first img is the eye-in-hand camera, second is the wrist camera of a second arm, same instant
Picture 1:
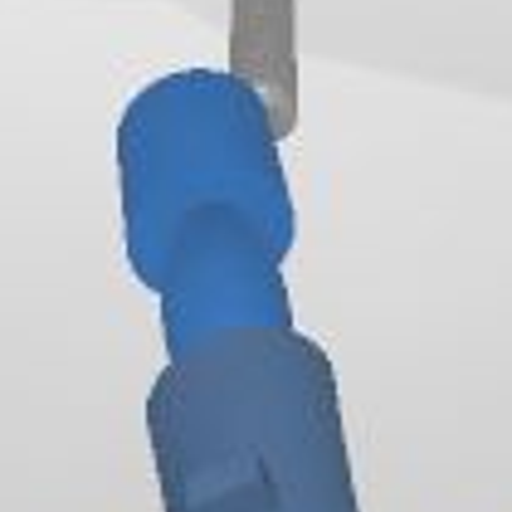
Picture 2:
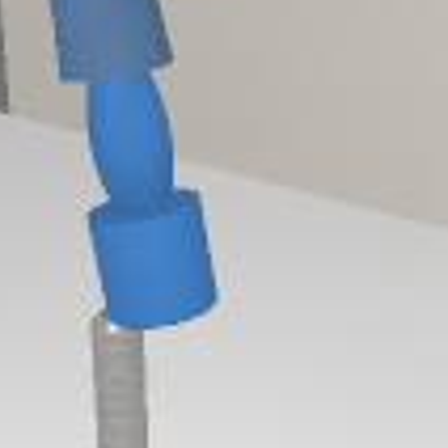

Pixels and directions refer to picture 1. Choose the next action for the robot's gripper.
Tilt the gripped piece's back end 9.5° left, pivoting on its leading end. Shift the gripped piece 7.3 mm right. Then push it straight on.
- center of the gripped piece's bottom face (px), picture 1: [193, 132]
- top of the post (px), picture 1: [262, 122]
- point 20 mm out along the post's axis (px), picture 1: [262, 256]
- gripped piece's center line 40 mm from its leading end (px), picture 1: [252, 456]
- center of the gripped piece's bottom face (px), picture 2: [163, 308]
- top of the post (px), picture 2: [116, 312]
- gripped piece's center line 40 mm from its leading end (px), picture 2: [109, 30]
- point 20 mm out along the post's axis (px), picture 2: [109, 181]
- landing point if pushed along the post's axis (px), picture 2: [163, 317]
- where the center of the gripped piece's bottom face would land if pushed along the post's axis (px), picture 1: [193, 123]
